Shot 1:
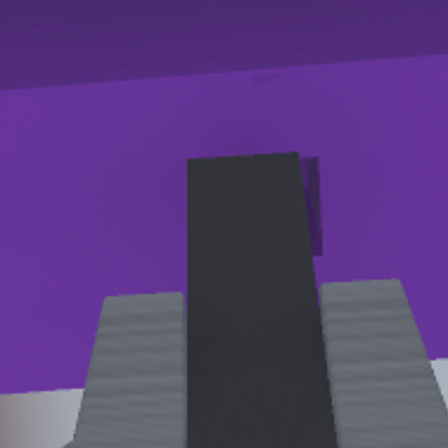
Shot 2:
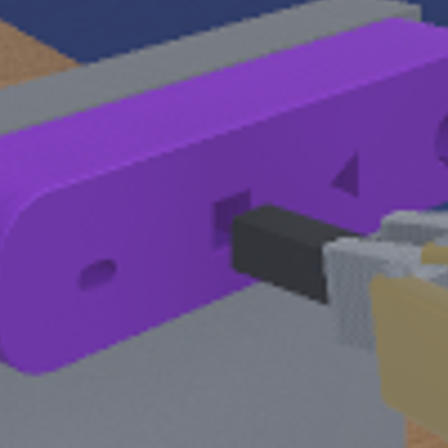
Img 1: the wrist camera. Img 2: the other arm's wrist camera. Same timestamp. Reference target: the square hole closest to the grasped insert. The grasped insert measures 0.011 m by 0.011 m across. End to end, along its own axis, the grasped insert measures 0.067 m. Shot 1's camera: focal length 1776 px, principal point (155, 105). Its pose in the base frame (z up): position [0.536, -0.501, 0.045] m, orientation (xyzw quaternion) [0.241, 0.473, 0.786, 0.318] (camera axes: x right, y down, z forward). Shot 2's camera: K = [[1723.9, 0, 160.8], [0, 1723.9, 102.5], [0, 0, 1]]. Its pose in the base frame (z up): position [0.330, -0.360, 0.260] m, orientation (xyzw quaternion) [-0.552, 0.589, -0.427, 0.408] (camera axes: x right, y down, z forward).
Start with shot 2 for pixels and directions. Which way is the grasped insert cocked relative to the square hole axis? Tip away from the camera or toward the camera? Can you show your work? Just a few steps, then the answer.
Tip at (249, 235)
10 mm back along its center line: (288, 249)
If it were straight, that would be at (287, 249)
The difference has a component of 1.5 px away from the camera
At about 3.12 px/mm, that's 1.5 / 3.12 = 0.5 mm
Its back end leans asin(0.5 / 10) = 3° that way, so its tip points toward the camera
Answer: Toward

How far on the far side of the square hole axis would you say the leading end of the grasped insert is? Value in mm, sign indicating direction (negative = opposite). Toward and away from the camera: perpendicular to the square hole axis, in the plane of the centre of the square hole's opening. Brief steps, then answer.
Shot 2: tip at (249, 235), square hole at (232, 222)
Shot 1: tip at (246, 205), square hole at (264, 211)
Let g be the gap along the axis, d the offset away from shot 2's camera, and s the offset downward in shot 2
s ≈ 1.3 mm
In shot 2 it looks 4.1 mm out along the axis: 0.78 g + 0.63 d = 4.1
In shot 1 it looks -0.9 mm out along the axis: 0.5 g - 0.49 d - 0.72 s = -0.9
Solving: g = 2.9 mm, d = 2.9 mm
Answer: 2.9

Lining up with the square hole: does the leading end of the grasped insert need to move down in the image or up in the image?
Up
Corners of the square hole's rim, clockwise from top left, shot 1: (204, 166), (318, 156), (322, 255), (211, 264)
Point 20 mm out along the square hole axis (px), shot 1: (282, 319)
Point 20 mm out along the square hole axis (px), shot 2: (309, 249)
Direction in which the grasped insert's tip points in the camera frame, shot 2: [-0.73, -0.22, 0.64]
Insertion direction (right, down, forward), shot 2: [-0.71, -0.21, 0.68]
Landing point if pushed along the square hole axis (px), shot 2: (238, 232)
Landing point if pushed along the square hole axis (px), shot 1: (243, 191)

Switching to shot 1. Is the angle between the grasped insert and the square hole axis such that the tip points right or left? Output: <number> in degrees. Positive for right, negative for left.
2
